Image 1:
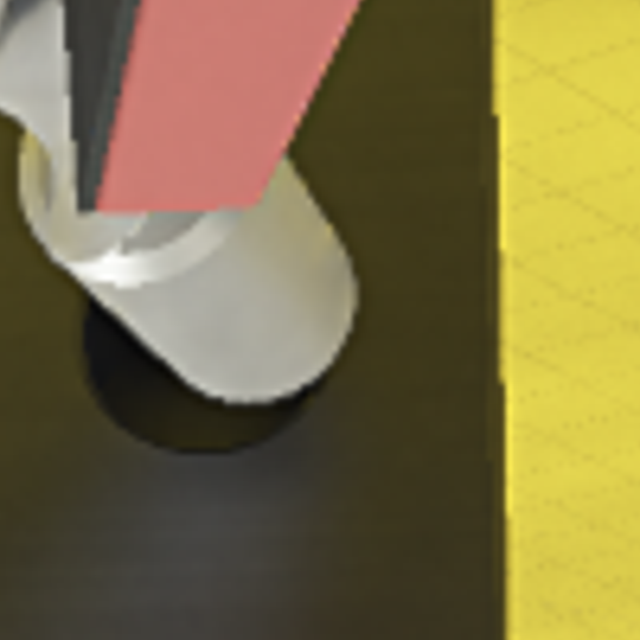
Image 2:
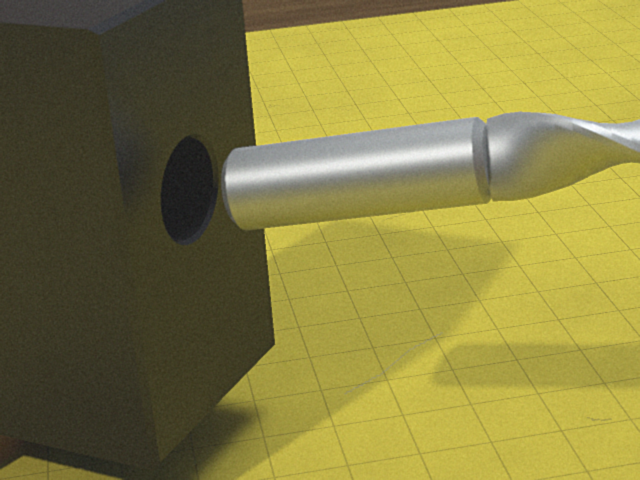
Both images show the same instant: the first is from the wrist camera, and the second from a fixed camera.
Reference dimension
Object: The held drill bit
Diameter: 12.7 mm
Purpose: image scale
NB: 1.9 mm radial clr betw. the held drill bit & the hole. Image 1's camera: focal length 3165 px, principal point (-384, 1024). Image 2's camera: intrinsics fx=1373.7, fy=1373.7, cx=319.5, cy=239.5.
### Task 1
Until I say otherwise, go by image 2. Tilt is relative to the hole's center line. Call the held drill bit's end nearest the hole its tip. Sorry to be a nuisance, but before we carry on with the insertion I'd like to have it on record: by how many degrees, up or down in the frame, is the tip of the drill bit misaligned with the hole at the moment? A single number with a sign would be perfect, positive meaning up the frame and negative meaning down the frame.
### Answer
-13°
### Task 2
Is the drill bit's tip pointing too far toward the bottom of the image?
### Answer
Yes
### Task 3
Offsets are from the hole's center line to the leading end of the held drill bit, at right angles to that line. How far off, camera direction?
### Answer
3.7 mm too close to the camera.
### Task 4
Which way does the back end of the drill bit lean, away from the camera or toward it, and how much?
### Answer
Away from the camera, 6 degrees.
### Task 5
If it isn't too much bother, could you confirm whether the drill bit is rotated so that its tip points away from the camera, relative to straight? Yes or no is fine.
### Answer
No
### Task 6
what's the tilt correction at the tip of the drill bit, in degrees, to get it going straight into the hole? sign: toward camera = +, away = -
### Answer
-6°
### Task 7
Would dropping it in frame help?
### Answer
Yes
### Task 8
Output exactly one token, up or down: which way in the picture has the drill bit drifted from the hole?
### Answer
up
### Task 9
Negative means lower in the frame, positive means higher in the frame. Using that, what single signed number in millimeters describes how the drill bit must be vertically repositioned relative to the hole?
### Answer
-0.8 mm
